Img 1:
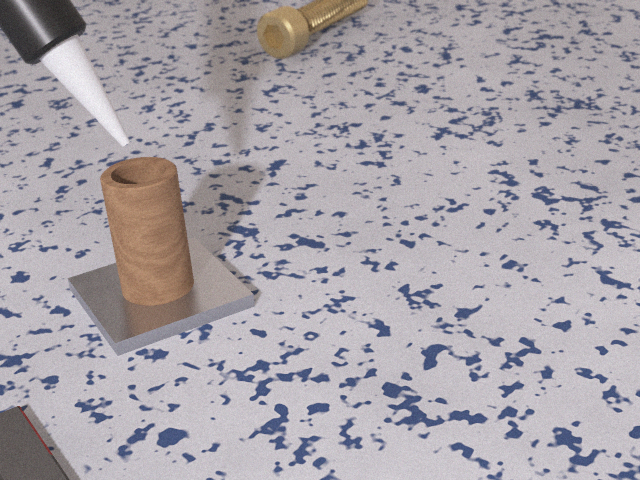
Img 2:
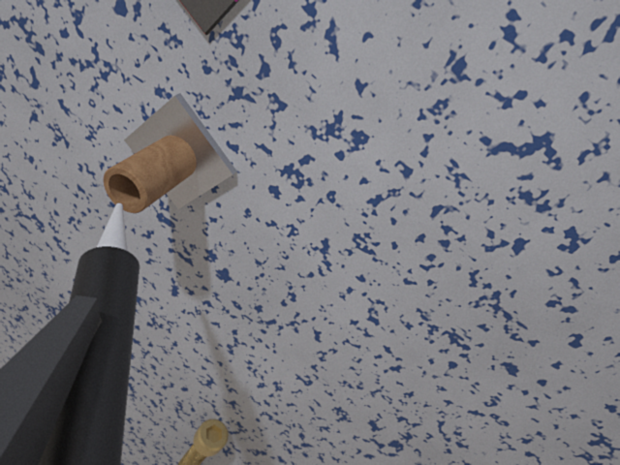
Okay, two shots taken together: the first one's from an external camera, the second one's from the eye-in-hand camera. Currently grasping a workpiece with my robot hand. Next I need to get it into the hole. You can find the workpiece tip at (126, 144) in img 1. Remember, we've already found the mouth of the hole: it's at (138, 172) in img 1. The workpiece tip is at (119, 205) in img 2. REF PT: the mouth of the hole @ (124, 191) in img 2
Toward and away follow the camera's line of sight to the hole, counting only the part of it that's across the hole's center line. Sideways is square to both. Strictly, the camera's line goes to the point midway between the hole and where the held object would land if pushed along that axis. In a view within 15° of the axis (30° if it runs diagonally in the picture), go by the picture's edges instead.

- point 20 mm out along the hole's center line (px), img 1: (124, 89)
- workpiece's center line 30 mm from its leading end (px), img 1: (48, 31)
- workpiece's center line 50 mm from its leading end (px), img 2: (98, 334)
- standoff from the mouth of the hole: 6.0 mm
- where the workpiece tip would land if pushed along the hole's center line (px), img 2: (131, 197)
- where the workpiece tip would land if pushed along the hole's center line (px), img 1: (130, 168)
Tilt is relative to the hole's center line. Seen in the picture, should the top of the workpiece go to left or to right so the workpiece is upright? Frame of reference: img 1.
right
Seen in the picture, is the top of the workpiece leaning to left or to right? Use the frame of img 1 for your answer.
left
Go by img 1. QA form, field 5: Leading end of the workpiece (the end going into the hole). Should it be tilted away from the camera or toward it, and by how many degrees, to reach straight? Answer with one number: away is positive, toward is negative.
23°
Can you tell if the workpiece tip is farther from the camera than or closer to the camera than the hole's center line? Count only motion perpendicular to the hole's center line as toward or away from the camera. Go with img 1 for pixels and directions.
farther
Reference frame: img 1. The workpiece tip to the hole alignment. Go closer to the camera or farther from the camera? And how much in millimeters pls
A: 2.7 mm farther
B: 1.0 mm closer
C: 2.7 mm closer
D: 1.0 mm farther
C
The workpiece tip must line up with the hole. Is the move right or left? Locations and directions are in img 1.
right
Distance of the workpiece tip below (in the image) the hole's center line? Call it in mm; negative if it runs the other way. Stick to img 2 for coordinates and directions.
3.0
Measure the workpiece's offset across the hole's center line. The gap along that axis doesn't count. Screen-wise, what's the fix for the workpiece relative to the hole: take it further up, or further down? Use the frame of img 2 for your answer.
Take it further up on the screen.
